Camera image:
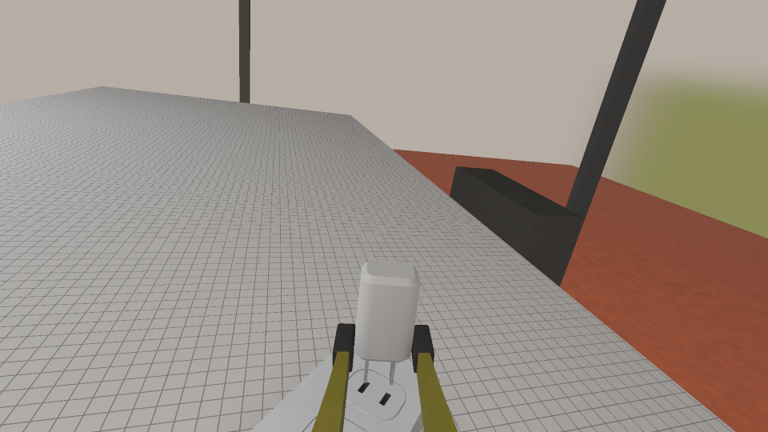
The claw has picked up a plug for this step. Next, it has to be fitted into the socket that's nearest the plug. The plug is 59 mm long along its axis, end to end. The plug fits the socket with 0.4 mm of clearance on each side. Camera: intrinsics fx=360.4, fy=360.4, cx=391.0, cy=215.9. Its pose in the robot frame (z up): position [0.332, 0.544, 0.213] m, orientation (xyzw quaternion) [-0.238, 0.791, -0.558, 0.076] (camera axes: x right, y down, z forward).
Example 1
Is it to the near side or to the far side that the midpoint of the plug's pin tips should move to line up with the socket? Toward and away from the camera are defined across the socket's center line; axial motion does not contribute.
Far side

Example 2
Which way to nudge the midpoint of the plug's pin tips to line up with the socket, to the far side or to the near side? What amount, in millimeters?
Far side, 2.2 mm

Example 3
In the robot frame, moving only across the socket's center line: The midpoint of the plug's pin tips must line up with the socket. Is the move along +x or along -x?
+x

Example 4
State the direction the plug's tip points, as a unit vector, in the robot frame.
[-0.09, 0.09, -0.99]

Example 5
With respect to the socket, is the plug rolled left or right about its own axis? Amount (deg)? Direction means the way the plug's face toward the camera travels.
Right, 29°

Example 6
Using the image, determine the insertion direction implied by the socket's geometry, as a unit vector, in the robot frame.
[0.00, 0.00, -1.00]

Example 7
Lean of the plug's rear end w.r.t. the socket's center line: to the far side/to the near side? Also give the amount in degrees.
Far side, 7°

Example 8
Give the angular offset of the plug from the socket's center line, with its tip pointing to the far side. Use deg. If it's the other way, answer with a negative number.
-7

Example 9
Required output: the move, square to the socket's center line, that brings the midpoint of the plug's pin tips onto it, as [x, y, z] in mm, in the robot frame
[1.6, -1.8, 0.0]

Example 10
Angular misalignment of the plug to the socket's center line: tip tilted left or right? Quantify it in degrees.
Right, 3°

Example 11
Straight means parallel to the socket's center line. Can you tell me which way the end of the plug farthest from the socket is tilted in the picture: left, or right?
Left
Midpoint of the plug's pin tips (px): (378, 380)
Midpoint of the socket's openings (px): (374, 392)
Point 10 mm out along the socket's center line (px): (376, 378)
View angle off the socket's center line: 42°
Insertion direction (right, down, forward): [-0.15, 0.92, 0.36]
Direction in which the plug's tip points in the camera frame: [-0.11, 0.96, 0.25]
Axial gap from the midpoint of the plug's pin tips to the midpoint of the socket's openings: 11.1 mm
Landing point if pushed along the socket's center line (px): (375, 396)
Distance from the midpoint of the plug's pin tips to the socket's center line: 2.4 mm
